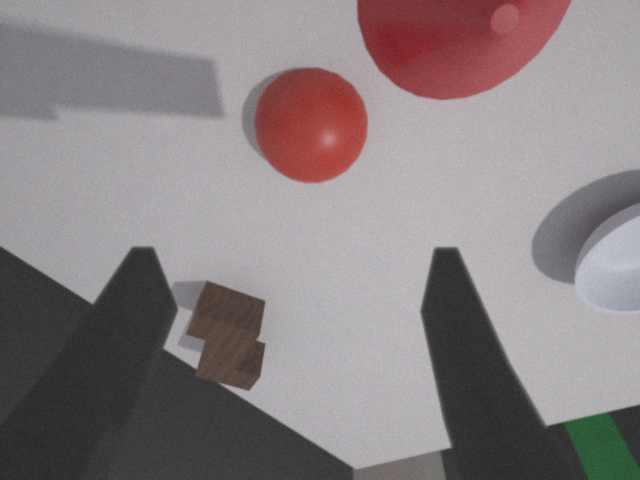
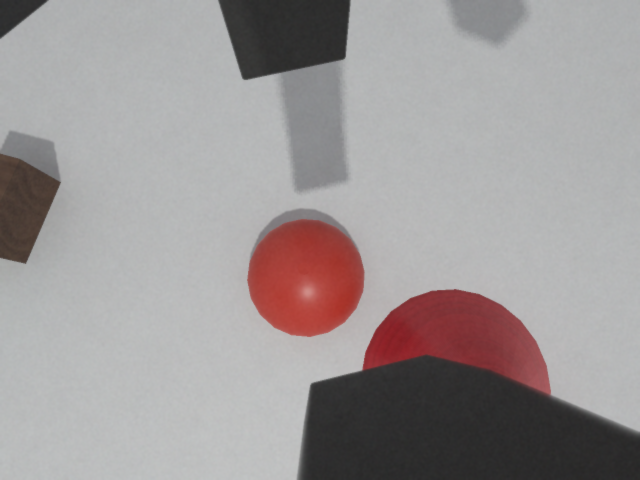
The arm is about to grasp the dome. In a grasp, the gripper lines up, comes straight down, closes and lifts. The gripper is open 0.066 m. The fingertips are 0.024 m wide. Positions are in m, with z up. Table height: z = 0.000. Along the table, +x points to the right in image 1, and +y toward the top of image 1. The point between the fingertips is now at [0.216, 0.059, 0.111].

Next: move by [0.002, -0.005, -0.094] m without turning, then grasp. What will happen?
It slips out of the fingers as they lift.

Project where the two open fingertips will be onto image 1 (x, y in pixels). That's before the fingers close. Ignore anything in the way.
[242, 135] and [391, 134]
